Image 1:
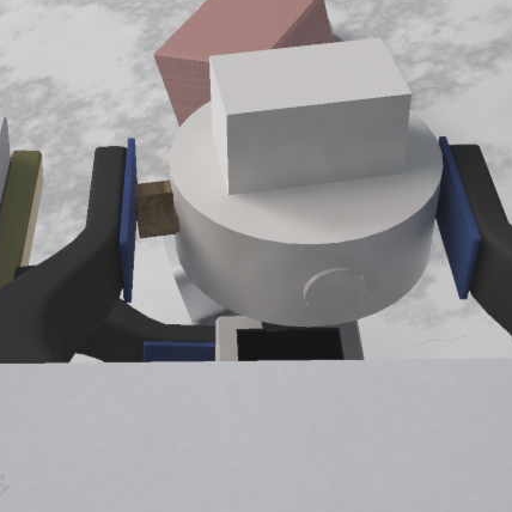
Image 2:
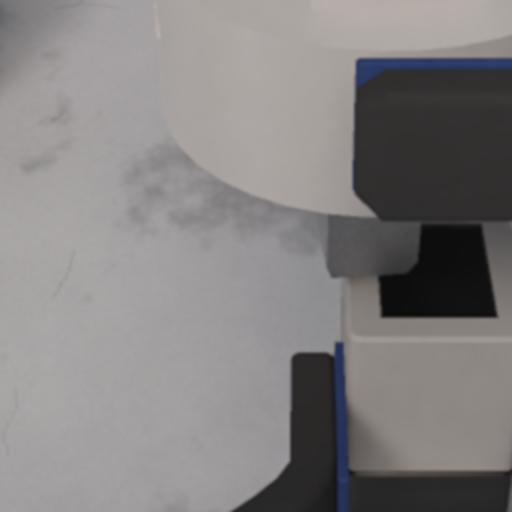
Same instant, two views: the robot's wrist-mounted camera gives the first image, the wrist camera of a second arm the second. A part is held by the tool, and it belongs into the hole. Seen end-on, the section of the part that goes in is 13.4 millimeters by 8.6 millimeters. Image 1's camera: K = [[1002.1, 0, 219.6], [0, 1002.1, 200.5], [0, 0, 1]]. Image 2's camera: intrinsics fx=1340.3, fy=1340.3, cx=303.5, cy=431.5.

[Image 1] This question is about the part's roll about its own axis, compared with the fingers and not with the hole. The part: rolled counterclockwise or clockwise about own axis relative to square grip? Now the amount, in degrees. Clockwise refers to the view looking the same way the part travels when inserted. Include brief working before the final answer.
Across its tip, its midline runs from (263, 315) to (335, 305)
Square in the fingers, that would run from (262, 311) to (335, 308)
So it's rolled about 8° counterclockwise
Final answer: 8° counterclockwise
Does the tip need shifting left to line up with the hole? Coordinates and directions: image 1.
yes
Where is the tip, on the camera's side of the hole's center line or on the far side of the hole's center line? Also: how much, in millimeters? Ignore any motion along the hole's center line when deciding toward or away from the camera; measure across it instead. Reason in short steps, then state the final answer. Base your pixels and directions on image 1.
Image 1: tip at (299, 310), hole at (290, 355)
Image 2: tip at (359, 240), hole at (433, 268)
Let g be the gap along the axis, d the offset away from image 1's camera, and s the offset to the right in image 1
s ≈ 0.7 mm
In image 1 it looks 6.9 mm out along the axis: 0.68 g + 0.74 d = 6.9
In image 2 it looks -7.4 mm across the axis (right is positive): -1.0 d + 0.02 s = -7.4
Solving: g = 2.1 mm, d = 7.4 mm
Final answer: 7.4 mm to the far side
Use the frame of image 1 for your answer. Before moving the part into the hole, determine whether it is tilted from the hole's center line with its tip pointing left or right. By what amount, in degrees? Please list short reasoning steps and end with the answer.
Tip at (299, 310)
30 mm back along its center line: (304, 155)
If it were straight, that would be at (312, 153)
The difference has a component of 7.8 px left
At about 7.41 px/mm, that's 7.8 / 7.41 = 1.1 mm
Its back end leans asin(1.1 / 30) = 2° that way, so its tip points right
Final answer: 2° right
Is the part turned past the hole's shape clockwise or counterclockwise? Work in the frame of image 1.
counterclockwise
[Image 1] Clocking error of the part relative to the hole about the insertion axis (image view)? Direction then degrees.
CCW 8 deg
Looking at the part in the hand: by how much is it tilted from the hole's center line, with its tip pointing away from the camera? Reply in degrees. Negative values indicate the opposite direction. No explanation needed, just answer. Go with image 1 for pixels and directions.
1
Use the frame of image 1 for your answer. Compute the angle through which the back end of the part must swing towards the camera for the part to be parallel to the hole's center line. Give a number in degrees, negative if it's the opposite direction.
-1
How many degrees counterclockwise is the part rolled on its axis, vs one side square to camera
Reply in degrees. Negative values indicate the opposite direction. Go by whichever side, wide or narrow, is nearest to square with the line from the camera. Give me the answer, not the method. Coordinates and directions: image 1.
14
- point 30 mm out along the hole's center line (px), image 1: (303, 199)
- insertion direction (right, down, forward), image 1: [-0.01, 0.78, 0.63]
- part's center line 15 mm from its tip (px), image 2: (366, 104)
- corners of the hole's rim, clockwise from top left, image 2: (377, 225), (479, 225), (495, 316), (383, 316)
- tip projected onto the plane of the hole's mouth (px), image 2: (358, 258)
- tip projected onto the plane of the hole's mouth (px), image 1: (298, 319)
